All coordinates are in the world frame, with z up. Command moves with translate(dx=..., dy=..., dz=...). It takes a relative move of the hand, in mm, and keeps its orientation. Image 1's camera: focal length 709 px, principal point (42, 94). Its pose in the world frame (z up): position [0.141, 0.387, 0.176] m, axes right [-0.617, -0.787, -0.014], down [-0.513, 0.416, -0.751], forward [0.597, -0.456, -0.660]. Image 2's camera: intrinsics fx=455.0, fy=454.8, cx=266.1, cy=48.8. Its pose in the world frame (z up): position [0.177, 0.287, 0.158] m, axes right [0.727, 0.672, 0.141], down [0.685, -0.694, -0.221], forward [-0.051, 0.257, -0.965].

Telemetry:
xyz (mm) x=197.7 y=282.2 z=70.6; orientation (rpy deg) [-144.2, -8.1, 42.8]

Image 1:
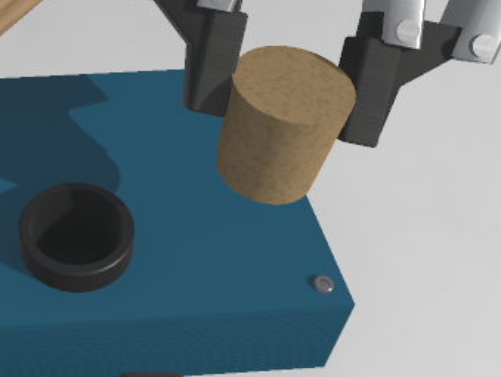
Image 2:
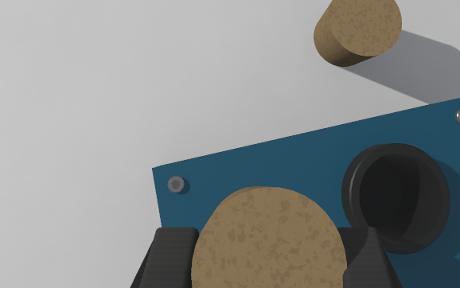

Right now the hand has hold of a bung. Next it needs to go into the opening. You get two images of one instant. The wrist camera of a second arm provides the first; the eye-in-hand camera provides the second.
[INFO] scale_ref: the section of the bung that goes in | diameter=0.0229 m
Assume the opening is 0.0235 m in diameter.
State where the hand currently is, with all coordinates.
x=197.7 y=282.2 z=70.6
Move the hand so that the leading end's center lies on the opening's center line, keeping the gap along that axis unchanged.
translate(dx=26.2, dy=32.5, dz=0.0)
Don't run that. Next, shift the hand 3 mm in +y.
translate(dx=0.0, dy=3.0, dz=0.0)
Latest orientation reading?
[-144.2, -8.1, 42.8]
